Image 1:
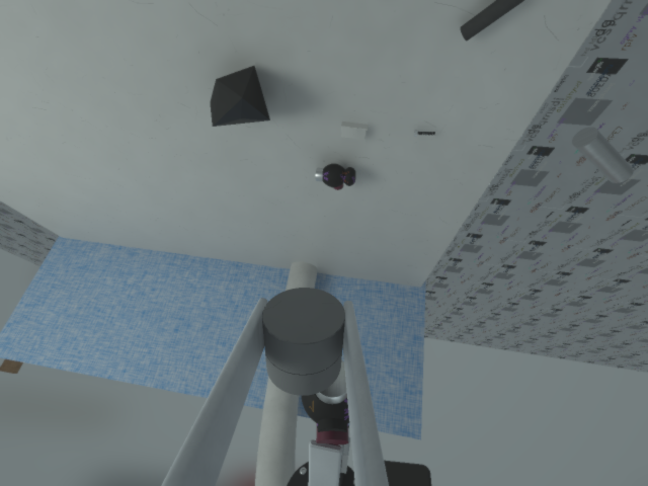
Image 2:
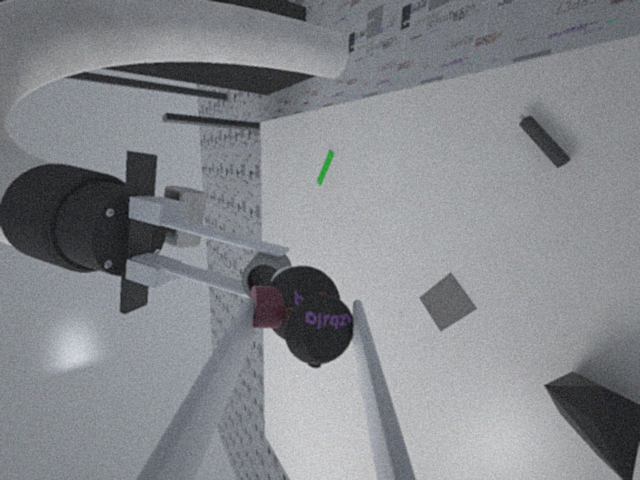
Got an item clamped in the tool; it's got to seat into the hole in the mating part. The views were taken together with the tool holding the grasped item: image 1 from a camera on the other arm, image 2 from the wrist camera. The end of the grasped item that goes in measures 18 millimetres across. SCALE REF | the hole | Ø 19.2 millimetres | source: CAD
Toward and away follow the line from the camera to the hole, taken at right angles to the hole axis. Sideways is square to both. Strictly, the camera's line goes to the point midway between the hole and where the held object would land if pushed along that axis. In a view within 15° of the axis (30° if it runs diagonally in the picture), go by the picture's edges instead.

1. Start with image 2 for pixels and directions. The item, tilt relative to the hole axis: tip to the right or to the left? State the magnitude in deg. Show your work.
Tip at (288, 283)
50 mm back along its center line: (325, 336)
If it were straight, that would be at (272, 338)
The difference has a component of 48.9 px to the right
At about 3.03 px/mm, that's 48.9 / 3.03 = 16.1 mm
Its rear end leans asin(16.1 / 50) = 19° that way, so its tip points to the left
Answer: 19° left

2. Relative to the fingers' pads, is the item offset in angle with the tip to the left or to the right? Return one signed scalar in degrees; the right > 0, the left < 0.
-20

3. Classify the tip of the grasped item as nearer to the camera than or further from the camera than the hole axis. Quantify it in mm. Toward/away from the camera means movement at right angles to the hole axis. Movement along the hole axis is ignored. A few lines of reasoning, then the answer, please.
Image 2: tip at (288, 283), hole at (264, 281)
Image 1: tip at (332, 376), hole at (304, 362)
Let g be the gap along the axis, d the offset away from image 2's camera, and s the offset to the right in image 2
s ≈ 11.8 mm
In image 2 it looks -4.2 mm out along the axis: 0.38 g + 0.92 d - 0.08 s = -4.2
In image 1 it looks 6.2 mm out along the axis: 0.64 g + 0.11 d - 0.76 s = 6.2
Solving: g = 26.2 mm, d = -14.3 mm
Answer: 14.3 mm nearer

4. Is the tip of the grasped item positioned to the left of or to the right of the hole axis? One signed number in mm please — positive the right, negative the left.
11.8
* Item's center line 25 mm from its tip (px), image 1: (332, 393)
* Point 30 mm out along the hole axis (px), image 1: (304, 412)
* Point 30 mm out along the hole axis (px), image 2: (253, 303)
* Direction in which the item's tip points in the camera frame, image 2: [-0.34, -0.24, 0.91]
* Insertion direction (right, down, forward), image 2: [0.00, -0.23, 0.97]
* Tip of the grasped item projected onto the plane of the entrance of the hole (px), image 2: (293, 267)
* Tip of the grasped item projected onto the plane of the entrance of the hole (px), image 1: (335, 333)

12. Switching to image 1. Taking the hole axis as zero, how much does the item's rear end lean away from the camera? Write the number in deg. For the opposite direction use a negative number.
20

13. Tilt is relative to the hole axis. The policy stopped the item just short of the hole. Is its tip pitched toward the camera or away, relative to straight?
Its tip is pitched toward the camera.
